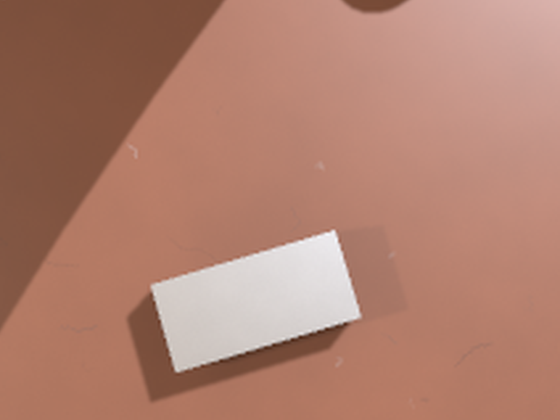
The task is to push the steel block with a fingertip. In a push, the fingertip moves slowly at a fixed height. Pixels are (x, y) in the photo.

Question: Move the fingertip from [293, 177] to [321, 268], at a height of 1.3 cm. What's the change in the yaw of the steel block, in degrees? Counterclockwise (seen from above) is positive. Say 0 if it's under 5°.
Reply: -27
